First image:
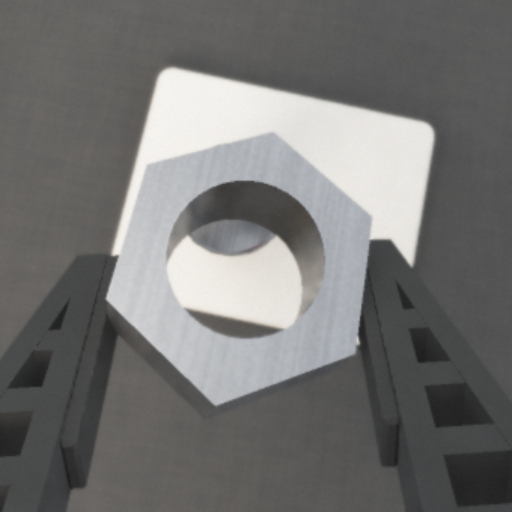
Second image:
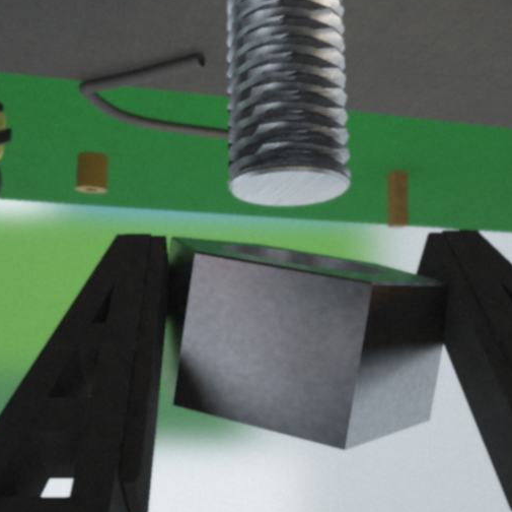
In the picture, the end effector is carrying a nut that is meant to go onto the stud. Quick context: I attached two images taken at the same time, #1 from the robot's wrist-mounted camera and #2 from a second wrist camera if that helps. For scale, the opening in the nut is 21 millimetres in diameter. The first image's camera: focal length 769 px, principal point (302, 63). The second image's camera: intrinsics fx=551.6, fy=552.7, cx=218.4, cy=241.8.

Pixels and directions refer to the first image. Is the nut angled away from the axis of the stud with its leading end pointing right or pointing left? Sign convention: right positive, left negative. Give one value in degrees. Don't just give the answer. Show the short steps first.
Leading end at (233, 287)
10 mm back along its center line: (241, 269)
If it were straight, that would be at (231, 290)
The difference has a component of 9.4 px right
At about 7.24 px/mm, that's 9.4 / 7.24 = 1.3 mm
Its rear end leans asin(1.3 / 10) = 7° that way, so its leading end points left
So: -7
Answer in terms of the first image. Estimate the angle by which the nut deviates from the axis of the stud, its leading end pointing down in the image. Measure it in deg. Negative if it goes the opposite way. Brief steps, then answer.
Leading end at (233, 287)
10 mm back along its center line: (241, 269)
If it were straight, that would be at (231, 290)
The difference has a component of 20.7 px up in the image
At about 7.5 px/mm, that's 20.7 / 7.5 = 2.8 mm
Its rear end leans asin(2.8 / 10) = 16° that way, so its leading end points down in the image
So: 16
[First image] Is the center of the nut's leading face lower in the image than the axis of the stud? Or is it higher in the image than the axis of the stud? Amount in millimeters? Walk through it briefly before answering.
Leading end at (233, 287), stud at (232, 197)
Gap along the axis ≈ 13.7 mm
Pushed straight on, it lands at (235, 283)
Its miss has a component of 85.8 px down in the image
Scale that way ≈ 6.05 px/mm
Offset = 85.8 / 6.05 = 14.2 mm
So: 14.2 mm lower
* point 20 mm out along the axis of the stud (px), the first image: (227, 188)
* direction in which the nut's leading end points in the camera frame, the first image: [-0.18, 0.49, 0.85]
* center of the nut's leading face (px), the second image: (302, 258)
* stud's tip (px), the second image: (288, 190)
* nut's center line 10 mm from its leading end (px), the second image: (290, 333)
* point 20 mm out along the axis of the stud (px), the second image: (291, 316)
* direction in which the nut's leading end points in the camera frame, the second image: [0.15, -0.99, -0.06]
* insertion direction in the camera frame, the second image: [0.01, -0.98, 0.21]
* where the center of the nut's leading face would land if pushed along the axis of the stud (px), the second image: (299, 158)
